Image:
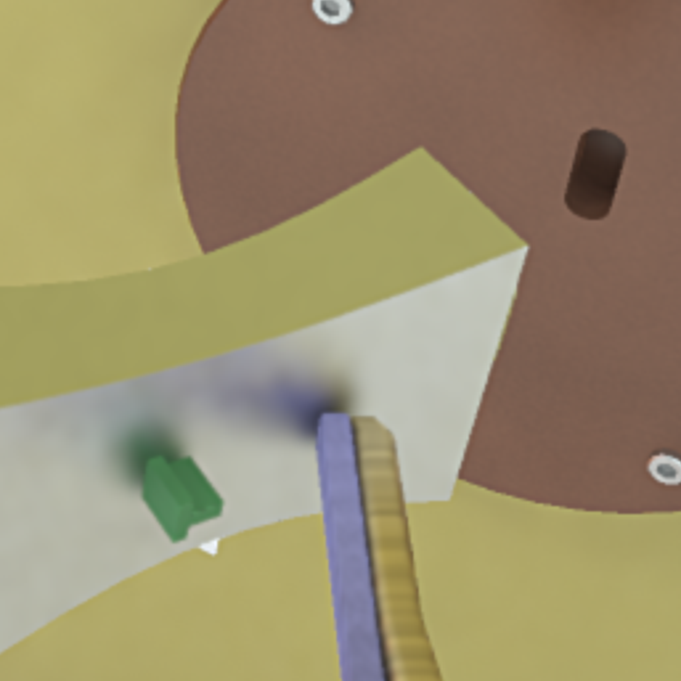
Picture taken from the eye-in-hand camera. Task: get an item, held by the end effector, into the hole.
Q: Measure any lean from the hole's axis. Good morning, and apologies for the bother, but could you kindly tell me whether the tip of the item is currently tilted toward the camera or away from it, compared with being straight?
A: Away
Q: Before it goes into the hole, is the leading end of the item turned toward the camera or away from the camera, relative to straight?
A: away
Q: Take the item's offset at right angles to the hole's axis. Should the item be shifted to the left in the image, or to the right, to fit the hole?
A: It should be shifted to the right.
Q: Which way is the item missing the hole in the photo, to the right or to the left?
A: It's missing it to the left.
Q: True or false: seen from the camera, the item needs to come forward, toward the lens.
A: False
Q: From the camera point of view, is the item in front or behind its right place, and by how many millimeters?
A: In front, 3.9 mm
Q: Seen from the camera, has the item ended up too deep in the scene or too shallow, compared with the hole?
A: Too shallow
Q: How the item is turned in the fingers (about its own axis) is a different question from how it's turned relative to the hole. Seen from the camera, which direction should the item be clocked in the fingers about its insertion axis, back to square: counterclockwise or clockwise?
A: counterclockwise
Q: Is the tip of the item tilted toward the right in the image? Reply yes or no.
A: yes
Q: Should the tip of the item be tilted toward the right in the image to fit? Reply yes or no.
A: no
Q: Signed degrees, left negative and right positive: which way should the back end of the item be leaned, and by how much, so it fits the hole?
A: +35°
